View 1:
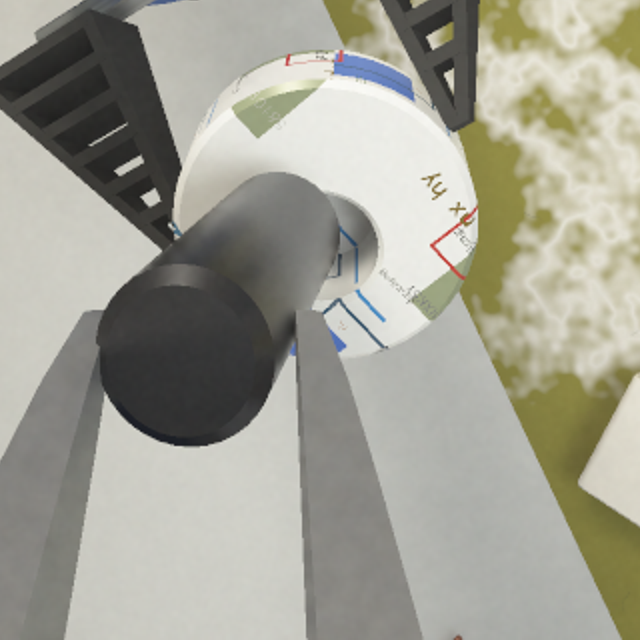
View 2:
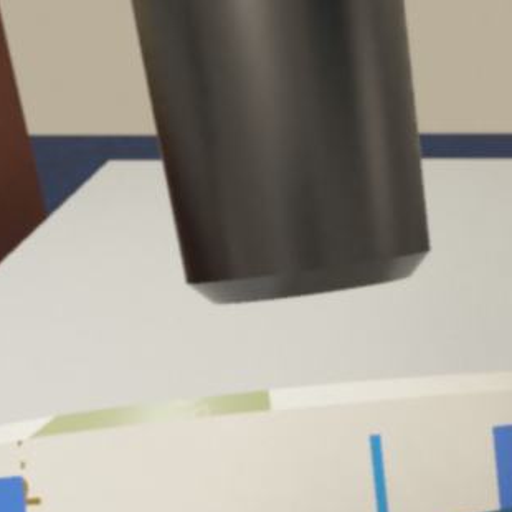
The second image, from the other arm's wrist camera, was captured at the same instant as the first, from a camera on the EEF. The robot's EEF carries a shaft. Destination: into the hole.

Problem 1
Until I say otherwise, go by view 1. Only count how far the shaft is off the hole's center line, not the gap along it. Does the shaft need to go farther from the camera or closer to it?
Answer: Farther from the camera, by 7.8 mm.
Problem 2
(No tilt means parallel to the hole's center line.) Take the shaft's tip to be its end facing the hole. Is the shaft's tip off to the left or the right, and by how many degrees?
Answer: The right, 7°
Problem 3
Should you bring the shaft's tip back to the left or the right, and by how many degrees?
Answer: The left, 7°
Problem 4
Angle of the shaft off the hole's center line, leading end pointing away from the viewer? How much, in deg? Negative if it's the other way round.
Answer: +12
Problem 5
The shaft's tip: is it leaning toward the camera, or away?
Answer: away
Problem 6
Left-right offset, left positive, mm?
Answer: 7.6 mm
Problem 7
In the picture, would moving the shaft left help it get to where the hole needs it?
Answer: No
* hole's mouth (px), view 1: (319, 250)
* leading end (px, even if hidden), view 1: (280, 230)
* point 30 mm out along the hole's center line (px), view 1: (314, 330)
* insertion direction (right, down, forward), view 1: [0.08, -0.26, 0.96]
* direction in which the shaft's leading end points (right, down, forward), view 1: [0.18, -0.05, 0.98]
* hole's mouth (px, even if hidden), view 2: (320, 405)
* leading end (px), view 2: (312, 289)
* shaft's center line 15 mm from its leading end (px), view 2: (285, 110)
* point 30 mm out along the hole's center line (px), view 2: (289, 114)
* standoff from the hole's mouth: 10.1 mm
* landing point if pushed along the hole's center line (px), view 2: (324, 400)
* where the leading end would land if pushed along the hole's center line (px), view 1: (283, 208)
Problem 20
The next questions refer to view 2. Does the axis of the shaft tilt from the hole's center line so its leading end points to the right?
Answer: yes
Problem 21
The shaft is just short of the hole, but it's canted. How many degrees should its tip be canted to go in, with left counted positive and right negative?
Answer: +3°
